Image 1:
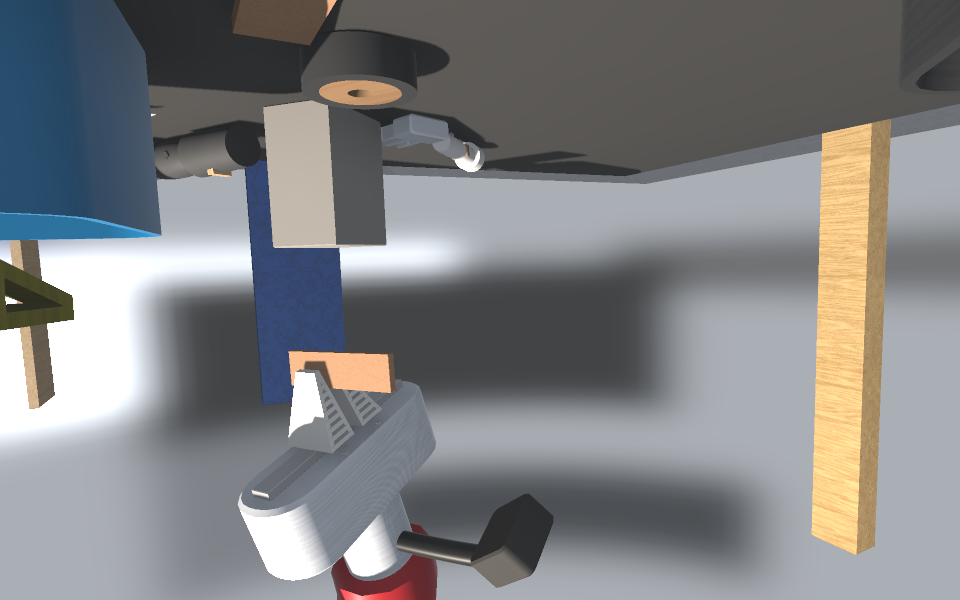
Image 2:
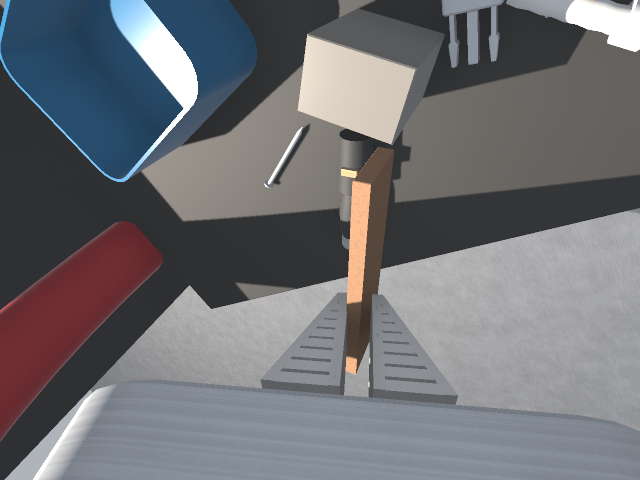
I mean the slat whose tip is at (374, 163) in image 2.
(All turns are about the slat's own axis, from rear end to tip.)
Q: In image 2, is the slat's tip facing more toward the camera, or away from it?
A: Toward
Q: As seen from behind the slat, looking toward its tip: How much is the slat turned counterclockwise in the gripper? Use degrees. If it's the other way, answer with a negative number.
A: 17
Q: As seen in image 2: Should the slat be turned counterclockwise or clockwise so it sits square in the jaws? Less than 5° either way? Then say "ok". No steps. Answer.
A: Counterclockwise
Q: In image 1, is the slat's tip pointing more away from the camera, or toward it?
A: Toward
